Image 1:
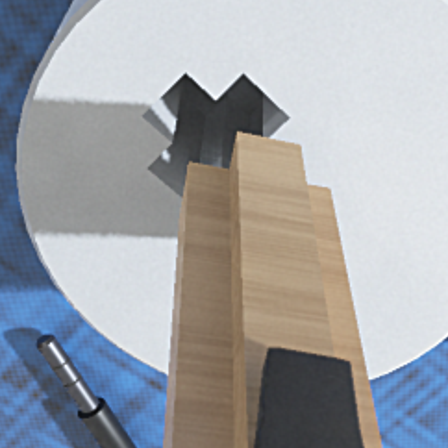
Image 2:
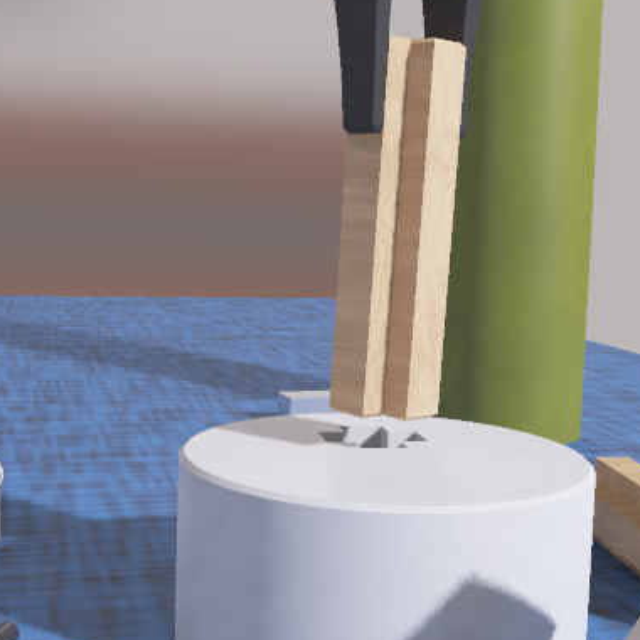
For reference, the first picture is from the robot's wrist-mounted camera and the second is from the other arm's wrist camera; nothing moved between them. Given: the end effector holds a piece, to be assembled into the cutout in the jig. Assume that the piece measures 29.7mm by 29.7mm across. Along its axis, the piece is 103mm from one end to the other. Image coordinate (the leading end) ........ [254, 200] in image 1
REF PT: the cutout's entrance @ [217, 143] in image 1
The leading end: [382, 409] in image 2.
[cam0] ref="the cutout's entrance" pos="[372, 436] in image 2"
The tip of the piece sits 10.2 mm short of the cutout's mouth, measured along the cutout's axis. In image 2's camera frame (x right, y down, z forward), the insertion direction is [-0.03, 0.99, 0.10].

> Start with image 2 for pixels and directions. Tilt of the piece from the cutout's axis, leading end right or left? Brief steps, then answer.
Leading end at [382, 409]
50 mm back along its center line: [395, 234]
If it were straight, that would be at [389, 234]
The difference has a component of 5.9 px right
At about 3.58 px/mm, that's 5.9 / 3.58 = 1.6 mm
Its back end leans asin(1.6 / 50) = 2° that way, so its leading end points left
Answer: Left
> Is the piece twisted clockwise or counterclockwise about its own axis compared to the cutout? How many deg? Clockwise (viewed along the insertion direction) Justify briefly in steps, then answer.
Across its leading end, its midline runs from [348, 400] to [418, 419]
Matched to the cutout, that would run from [370, 399] to [394, 420]
So it's rolled about 33° counterclockwise
Answer: Counterclockwise, 33°
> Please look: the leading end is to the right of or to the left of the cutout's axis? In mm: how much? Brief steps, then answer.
Leading end at [382, 409], cutout at [372, 436]
Gap along the axis ≈ 10.2 mm
Pushed straight in, it lands at [380, 444]
Its miss has a component of 9.1 px right
Scale that way ≈ 3.45 px/mm
Offset = 9.1 / 3.45 = 2.6 mm
Answer: Right, 2.6 mm
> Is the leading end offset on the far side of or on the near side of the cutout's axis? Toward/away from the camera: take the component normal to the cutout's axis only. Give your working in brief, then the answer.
Image 2: leading end at [382, 409], cutout at [372, 436]
Image 1: leading end at [254, 200], cutout at [217, 143]
Let g be the gap along the axis, d the offset away from image 2's camera, and s the offset to the right in image 2
s ≈ 2.6 mm
In image 2 it looks 7.7 mm out along the axis: 0.98 g + 0.21 d = 7.7
In image 1 it looks 10.7 mm out along the axis: 0.42 g - 0.72 d - 0.56 s = 10.7
Solving: g = 10.2 mm, d = -10.9 mm
Answer: Near side
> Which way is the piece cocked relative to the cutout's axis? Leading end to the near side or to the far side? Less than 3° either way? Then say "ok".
ok
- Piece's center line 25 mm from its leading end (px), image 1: [258, 262]
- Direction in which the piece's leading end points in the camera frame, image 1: [-0.10, -0.61, 0.79]
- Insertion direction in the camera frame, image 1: [-0.06, -0.61, 0.79]
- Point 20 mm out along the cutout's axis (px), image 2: [374, 369]
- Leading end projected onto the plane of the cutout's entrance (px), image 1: [254, 178]
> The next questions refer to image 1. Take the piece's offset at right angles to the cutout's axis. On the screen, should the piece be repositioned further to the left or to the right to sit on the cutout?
It should be repositioned further to the left.
